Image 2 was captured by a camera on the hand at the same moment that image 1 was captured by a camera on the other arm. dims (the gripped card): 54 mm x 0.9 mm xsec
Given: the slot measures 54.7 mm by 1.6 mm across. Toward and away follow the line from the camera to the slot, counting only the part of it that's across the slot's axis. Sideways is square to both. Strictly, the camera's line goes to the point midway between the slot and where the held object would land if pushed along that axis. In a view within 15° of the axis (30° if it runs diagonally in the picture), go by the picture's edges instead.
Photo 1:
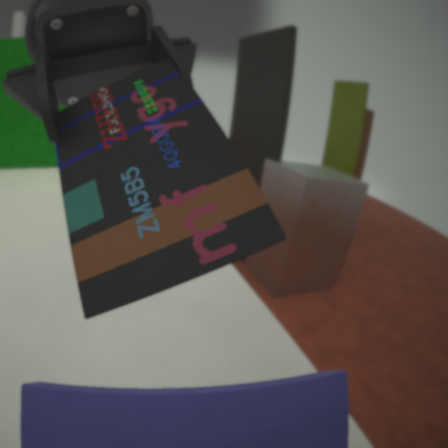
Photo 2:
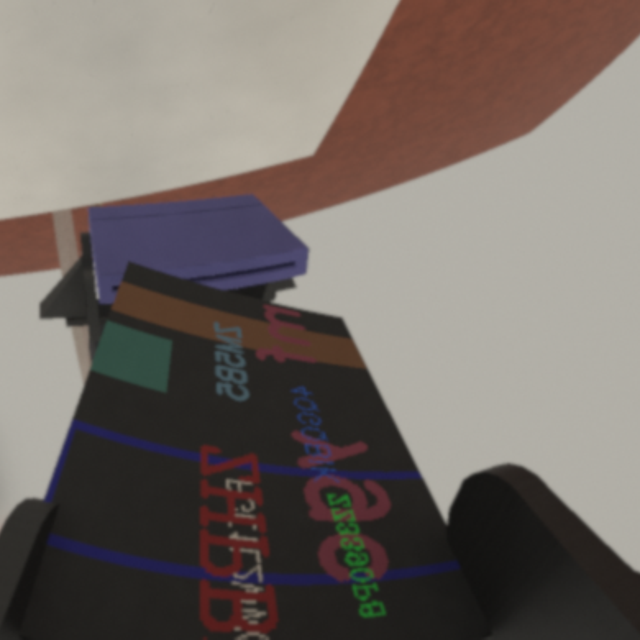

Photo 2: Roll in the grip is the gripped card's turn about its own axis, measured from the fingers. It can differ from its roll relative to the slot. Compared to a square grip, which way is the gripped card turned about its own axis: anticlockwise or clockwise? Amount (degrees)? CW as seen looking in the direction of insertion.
Clockwise, 19°
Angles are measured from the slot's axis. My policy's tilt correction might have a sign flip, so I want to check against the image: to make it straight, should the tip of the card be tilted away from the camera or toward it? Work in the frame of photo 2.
The tip should be tilted toward the camera.
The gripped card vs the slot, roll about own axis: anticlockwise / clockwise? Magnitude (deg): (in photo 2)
Clockwise, 19°
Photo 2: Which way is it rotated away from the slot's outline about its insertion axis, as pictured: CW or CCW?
CW
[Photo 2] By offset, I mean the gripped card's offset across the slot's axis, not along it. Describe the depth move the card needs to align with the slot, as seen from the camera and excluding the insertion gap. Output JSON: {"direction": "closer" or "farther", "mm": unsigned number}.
{"direction": "farther", "mm": 8.9}
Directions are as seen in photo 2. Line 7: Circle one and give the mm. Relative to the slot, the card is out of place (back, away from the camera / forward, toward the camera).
Forward, toward the camera, 8.9 mm
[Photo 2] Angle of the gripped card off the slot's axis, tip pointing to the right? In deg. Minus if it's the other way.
12
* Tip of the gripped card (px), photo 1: (182, 283)
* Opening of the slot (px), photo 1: (192, 389)
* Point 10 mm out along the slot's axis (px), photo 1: (191, 338)
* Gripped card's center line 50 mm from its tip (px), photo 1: (131, 140)
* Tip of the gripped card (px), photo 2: (238, 295)
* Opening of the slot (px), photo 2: (209, 278)
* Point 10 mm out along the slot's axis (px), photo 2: (220, 297)
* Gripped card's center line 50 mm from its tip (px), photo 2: (260, 452)
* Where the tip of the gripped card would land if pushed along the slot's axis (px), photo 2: (209, 249)
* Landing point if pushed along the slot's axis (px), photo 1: (185, 385)
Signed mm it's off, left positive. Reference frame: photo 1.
1.4 mm
